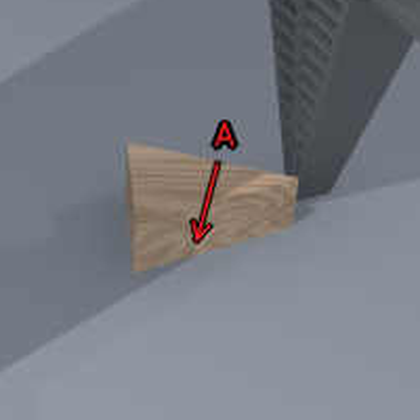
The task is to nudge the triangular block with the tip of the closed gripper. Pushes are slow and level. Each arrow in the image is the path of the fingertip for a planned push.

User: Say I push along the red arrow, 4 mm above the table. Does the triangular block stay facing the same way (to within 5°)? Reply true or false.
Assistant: false
